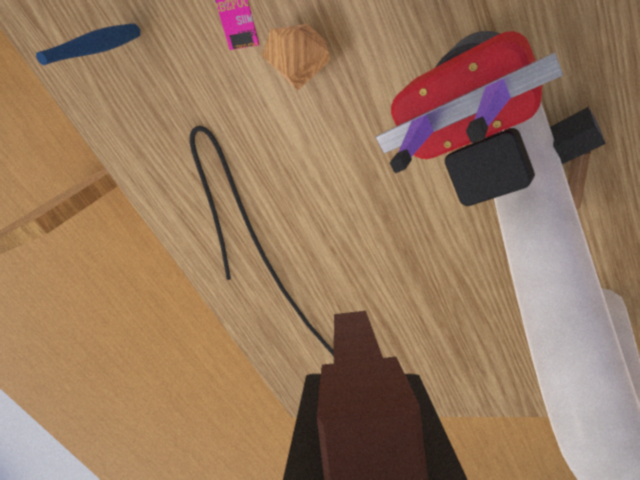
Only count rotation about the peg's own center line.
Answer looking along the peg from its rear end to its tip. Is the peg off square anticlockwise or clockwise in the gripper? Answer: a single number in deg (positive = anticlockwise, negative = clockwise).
6
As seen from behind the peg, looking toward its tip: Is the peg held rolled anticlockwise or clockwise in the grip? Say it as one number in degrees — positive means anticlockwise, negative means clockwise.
6
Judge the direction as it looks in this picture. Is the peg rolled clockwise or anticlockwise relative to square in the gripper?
anticlockwise
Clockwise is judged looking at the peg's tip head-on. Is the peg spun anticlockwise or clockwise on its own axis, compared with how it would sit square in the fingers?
clockwise
